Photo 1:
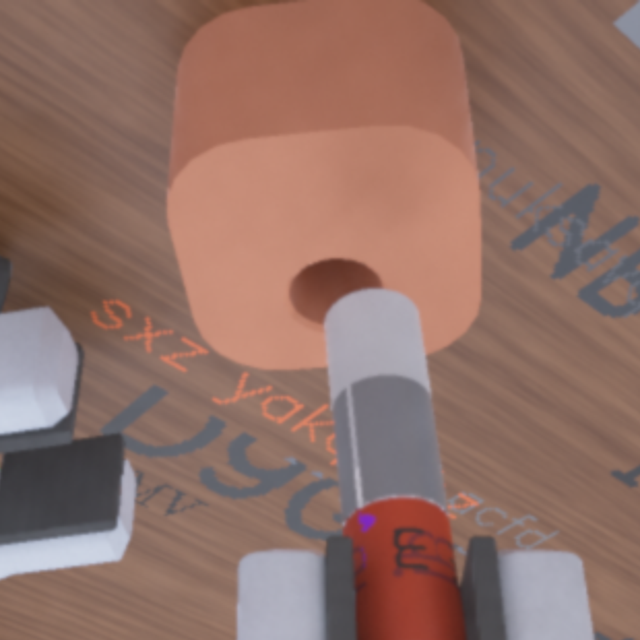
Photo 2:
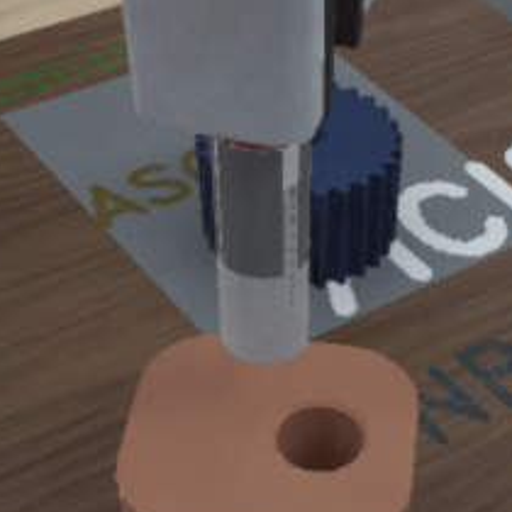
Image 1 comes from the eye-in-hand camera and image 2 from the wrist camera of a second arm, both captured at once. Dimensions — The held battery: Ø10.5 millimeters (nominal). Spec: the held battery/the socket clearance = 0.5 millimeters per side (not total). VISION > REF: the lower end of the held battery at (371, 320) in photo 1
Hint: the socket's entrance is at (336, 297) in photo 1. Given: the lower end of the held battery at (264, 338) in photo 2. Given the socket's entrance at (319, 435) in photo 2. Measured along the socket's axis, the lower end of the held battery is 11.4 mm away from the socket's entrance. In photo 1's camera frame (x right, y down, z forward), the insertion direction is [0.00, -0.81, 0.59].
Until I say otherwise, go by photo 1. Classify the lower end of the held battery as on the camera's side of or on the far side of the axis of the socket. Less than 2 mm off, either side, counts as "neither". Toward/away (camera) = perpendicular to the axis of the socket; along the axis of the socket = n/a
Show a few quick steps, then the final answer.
Photo 1: tip at (371, 320), socket at (336, 297)
Photo 2: tip at (264, 338), socket at (319, 435)
Let g be the gap along the axis, d the offset away from photo 1's camera, and s the offset to the right in photo 1
s ≈ 3.9 mm
In photo 1 it looks 2.7 mm out along the axis: 0.71 g + 0.7 d - 0.01 s = 2.7
In photo 2 it looks -6.9 mm across the axis (right is positive): 0.99 d + 0.16 s = -6.9
Solving: g = 11.4 mm, d = -7.6 mm
So: Camera's side
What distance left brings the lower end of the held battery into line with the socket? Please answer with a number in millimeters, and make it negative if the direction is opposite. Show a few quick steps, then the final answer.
Tip at (371, 320), socket at (336, 297)
Gap along the axis ≈ 11.4 mm
Pushed straight in, it lands at (368, 248)
Its miss has a component of 33.4 px right
Scale that way ≈ 8.48 px/mm
Offset = 33.4 / 8.48 = 3.9 mm
So: +3.9
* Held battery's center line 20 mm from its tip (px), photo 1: (388, 463)
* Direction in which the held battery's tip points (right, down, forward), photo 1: [-0.05, -0.81, 0.59]
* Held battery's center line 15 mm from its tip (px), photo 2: (262, 232)
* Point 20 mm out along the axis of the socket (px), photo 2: (321, 313)
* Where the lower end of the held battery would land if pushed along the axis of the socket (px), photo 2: (267, 405)
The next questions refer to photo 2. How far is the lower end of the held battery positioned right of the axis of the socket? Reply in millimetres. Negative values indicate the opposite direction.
-6.8
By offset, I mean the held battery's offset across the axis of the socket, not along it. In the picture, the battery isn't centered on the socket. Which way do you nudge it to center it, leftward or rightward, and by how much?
Rightward, 6.8 mm
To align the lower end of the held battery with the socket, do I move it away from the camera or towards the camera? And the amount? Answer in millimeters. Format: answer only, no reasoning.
5.4 mm towards
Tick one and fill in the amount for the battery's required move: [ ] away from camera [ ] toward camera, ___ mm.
Toward camera, 5.4 mm
